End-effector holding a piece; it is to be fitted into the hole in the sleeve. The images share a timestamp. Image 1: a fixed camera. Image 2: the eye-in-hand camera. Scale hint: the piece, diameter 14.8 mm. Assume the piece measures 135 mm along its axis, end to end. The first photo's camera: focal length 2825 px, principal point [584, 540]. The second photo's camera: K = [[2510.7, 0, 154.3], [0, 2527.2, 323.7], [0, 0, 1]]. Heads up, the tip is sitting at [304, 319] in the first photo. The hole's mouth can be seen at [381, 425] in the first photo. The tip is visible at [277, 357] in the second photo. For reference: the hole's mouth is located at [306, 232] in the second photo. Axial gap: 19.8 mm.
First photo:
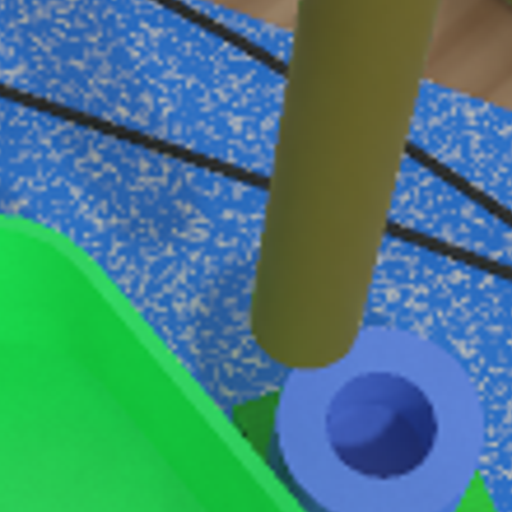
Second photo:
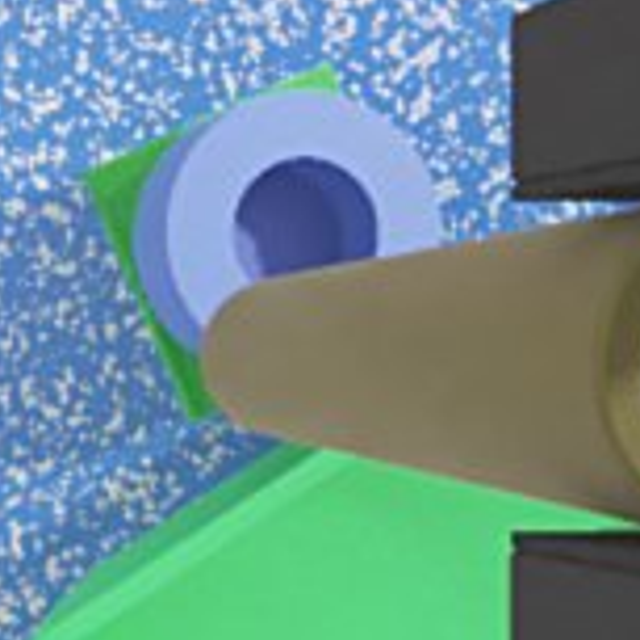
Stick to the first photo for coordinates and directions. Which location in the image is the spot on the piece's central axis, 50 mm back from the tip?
[341, 140]
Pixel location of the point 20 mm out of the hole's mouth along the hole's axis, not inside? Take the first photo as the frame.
[398, 380]
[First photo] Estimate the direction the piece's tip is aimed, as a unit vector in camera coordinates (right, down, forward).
[-0.18, 0.34, 0.92]
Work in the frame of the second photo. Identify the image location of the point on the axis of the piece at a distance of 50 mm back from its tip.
[378, 359]
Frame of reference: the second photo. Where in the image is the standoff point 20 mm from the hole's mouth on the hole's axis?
[358, 222]
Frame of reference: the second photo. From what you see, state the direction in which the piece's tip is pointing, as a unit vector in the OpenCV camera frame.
[-0.10, 0.01, 0.99]
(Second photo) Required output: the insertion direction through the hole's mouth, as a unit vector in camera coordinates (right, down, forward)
[-0.19, 0.01, 0.98]
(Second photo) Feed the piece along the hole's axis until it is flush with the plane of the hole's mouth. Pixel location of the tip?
[231, 356]
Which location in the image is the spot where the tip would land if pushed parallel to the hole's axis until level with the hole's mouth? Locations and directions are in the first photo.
[292, 366]
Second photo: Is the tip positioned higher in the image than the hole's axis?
no
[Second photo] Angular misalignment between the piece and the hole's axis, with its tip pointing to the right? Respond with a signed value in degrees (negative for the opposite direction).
5.2
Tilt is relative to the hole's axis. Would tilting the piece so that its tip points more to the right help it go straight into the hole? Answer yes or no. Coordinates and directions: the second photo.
no
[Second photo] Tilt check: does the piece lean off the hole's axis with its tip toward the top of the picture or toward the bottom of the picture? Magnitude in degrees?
up, 0.1°
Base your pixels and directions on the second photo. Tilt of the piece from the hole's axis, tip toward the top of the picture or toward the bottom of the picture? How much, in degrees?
up, 0.1°
